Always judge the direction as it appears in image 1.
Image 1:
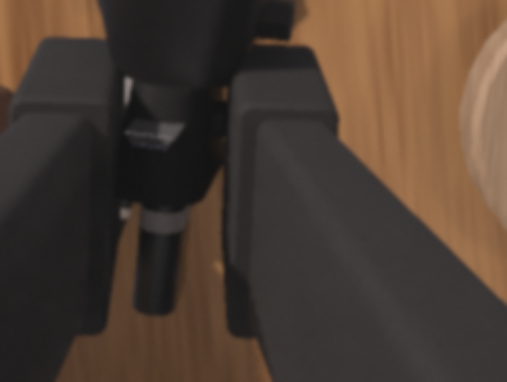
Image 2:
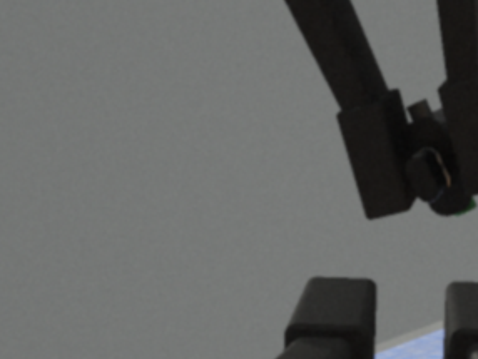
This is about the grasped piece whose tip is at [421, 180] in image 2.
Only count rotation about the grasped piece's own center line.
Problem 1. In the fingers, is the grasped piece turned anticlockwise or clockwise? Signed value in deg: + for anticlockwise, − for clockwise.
-10.3
